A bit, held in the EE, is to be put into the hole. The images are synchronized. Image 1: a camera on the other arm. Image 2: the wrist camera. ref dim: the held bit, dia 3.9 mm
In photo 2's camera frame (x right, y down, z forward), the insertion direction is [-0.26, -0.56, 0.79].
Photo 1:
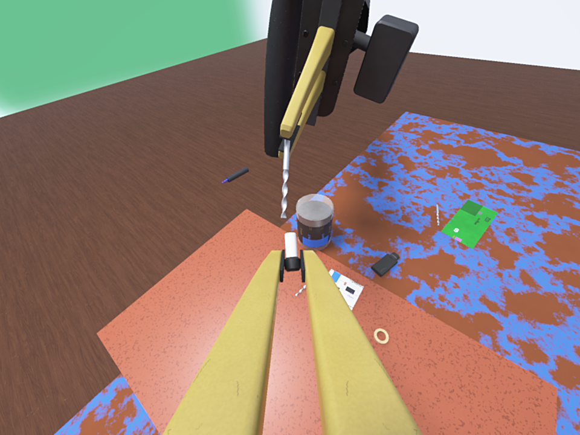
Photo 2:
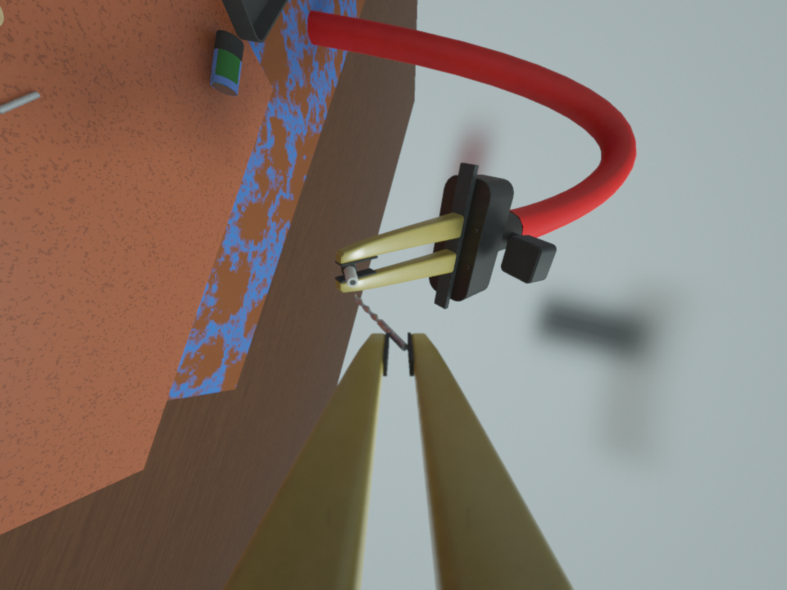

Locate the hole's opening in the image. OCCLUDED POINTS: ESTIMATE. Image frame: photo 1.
(290, 233)
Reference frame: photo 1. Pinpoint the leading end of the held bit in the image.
(283, 217)
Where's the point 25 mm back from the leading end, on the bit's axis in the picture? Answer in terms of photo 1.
(285, 180)
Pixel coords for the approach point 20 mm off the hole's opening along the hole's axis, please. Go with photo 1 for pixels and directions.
(288, 204)
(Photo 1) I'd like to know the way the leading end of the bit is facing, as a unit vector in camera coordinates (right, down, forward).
[-0.05, 1.00, -0.01]
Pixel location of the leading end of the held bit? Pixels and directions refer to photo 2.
(355, 297)
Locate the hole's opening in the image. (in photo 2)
(352, 282)
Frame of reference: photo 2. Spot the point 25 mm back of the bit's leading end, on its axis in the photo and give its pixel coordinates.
(374, 316)
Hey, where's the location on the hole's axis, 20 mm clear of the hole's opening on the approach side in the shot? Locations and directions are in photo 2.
(357, 300)
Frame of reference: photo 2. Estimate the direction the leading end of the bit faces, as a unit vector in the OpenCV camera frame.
[-0.51, -0.42, 0.75]
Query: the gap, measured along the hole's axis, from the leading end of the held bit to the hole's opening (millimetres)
11
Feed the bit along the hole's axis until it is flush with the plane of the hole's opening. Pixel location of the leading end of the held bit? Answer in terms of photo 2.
(352, 287)
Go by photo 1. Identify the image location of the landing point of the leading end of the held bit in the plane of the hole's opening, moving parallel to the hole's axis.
(284, 234)
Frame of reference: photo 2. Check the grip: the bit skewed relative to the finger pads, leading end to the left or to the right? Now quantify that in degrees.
30.8° left
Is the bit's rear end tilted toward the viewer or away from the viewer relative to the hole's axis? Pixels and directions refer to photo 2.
Toward
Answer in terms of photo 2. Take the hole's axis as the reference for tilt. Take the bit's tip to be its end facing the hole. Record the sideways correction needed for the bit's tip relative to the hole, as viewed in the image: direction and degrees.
Right, 16.4°
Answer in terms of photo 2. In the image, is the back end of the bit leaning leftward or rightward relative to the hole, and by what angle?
Rightward, 16.4°
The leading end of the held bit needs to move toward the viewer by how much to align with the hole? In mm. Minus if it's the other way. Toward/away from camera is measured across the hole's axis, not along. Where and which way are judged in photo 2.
+4
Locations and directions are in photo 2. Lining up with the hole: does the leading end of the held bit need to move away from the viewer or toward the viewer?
Toward
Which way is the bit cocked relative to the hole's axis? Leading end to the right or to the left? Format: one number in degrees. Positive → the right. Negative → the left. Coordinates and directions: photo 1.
-6.7
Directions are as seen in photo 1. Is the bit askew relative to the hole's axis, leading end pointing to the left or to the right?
Left
